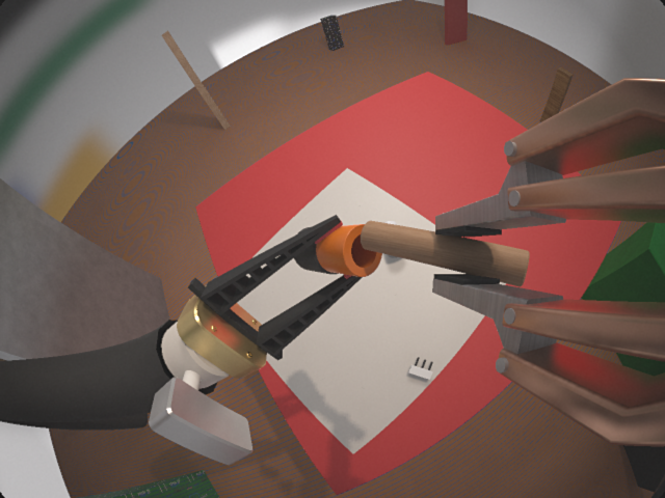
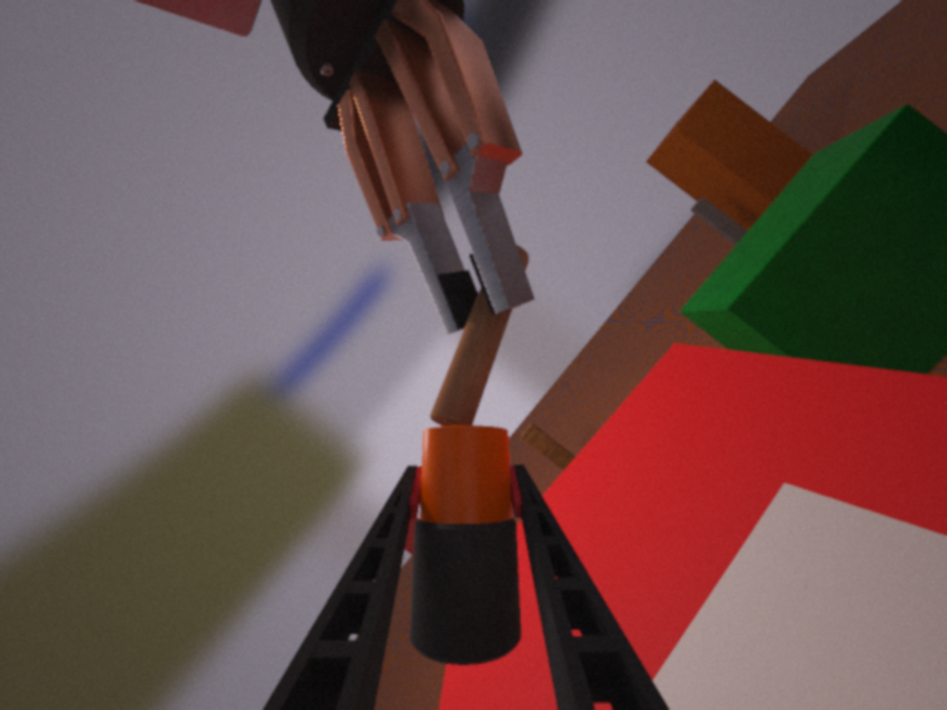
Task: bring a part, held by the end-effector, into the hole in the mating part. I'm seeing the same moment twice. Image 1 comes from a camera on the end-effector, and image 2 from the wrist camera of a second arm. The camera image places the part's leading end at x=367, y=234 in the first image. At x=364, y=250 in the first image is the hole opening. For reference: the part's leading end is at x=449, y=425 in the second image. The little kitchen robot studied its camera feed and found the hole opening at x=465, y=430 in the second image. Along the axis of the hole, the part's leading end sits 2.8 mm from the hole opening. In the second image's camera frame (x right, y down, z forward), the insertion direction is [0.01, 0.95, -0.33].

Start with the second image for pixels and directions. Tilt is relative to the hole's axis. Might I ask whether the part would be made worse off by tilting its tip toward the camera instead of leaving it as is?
Yes

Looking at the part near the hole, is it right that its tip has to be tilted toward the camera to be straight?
No

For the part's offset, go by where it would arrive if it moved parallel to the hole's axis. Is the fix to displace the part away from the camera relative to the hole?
No

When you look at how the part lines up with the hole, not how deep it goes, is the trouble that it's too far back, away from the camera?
Yes

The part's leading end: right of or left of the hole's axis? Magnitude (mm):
Left, 6 mm

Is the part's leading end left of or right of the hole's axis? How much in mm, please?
Left, 6 mm

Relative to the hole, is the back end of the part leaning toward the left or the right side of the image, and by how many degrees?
Toward the right side, 20 degrees

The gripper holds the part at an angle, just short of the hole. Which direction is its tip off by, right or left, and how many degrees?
Left, 20 degrees
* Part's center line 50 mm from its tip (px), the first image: x=453, y=252
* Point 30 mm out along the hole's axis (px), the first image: x=404, y=252
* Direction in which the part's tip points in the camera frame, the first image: [-0.77, -0.20, 0.61]
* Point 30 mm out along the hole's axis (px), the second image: x=465, y=353
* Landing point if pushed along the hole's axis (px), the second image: x=449, y=432
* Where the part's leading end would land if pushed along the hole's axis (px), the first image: x=364, y=235

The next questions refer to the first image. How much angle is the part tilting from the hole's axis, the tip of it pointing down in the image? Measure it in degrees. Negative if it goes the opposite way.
-11

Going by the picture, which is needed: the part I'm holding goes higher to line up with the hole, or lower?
lower

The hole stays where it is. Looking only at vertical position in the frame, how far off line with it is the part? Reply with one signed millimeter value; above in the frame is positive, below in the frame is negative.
+9 mm
